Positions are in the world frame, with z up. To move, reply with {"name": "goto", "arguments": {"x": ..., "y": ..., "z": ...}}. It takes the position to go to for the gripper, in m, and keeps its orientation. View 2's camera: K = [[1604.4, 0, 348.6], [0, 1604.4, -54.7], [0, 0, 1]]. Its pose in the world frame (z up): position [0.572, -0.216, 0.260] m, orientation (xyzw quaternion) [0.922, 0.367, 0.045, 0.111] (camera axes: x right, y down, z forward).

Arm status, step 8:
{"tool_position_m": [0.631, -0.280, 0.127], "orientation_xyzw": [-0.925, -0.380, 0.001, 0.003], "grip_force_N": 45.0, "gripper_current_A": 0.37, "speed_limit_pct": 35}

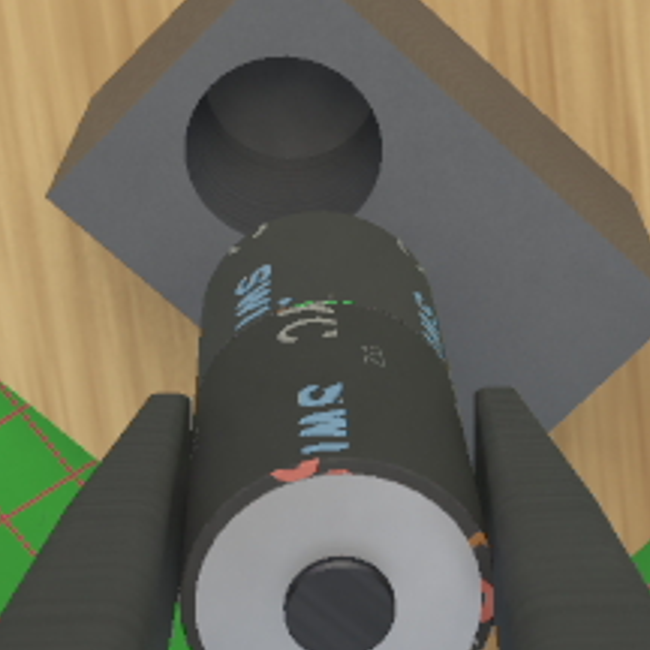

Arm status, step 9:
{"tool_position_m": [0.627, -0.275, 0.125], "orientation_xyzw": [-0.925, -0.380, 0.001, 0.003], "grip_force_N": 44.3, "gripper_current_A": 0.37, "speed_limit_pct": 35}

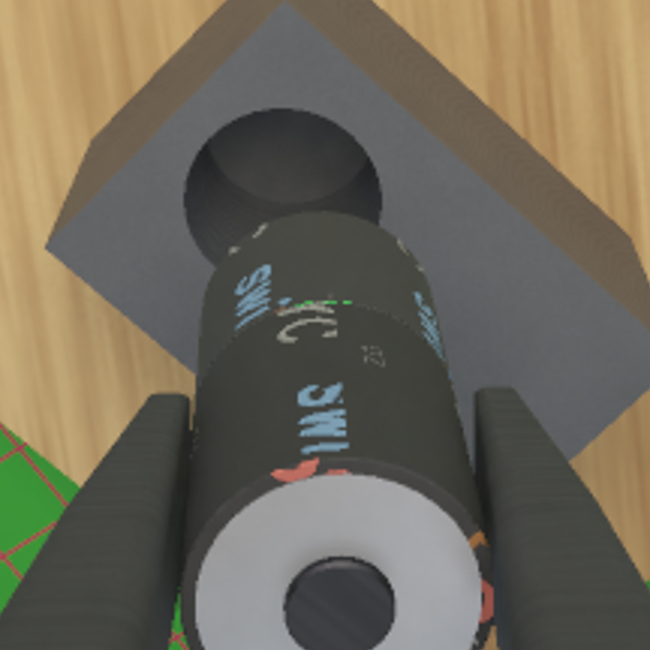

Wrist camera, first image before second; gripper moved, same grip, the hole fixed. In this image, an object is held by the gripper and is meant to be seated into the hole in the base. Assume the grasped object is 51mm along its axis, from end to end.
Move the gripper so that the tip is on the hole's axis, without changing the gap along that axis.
{"name": "goto", "arguments": {"x": 0.624, "y": -0.280, "z": 0.125}}

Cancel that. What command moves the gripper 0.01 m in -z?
{"name": "goto", "arguments": {"x": 0.627, "y": -0.275, "z": 0.115}}
